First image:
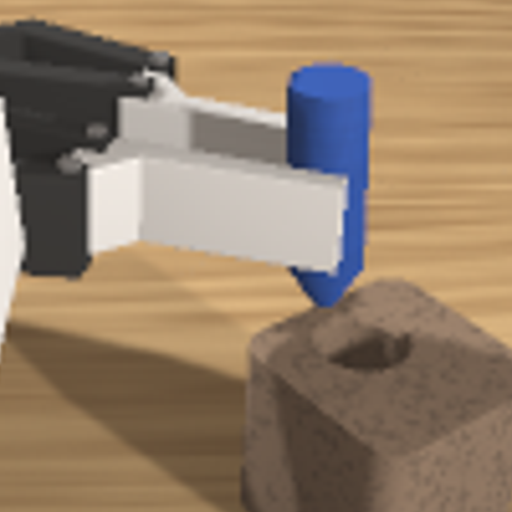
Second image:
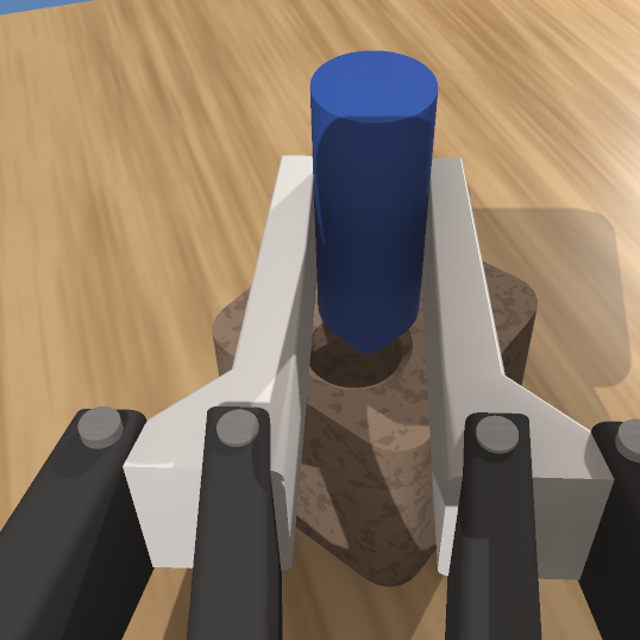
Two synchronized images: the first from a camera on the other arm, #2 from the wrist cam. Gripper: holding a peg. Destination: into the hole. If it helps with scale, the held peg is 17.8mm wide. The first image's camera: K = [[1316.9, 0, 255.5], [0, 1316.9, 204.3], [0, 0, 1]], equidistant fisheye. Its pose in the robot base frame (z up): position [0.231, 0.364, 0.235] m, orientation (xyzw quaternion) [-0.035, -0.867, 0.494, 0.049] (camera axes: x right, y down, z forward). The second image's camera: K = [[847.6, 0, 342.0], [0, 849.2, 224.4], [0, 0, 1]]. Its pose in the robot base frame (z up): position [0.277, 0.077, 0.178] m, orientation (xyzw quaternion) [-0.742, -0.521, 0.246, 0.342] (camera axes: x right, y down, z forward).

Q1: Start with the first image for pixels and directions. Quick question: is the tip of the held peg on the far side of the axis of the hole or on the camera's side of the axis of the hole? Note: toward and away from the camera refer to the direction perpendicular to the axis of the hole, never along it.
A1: Camera's side

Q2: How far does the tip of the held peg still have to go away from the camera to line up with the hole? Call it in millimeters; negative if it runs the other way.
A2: 1.3

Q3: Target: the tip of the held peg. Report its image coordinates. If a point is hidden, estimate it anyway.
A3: (323, 301)

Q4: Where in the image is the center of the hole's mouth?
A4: (362, 340)

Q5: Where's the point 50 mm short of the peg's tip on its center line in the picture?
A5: (329, 108)

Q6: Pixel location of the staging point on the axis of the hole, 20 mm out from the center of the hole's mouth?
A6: (370, 271)

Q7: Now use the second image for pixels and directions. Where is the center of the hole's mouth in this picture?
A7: (353, 343)

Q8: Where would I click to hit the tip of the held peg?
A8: (367, 342)

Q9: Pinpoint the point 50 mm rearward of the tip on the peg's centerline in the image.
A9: (373, 122)

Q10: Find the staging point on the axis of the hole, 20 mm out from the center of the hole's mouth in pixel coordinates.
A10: (354, 270)

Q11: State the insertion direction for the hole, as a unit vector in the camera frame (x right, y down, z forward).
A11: [0.01, 0.76, 0.64]

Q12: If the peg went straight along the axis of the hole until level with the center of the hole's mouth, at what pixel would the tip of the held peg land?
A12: (366, 381)

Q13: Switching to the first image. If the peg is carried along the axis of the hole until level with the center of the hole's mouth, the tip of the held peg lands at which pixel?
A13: (320, 339)
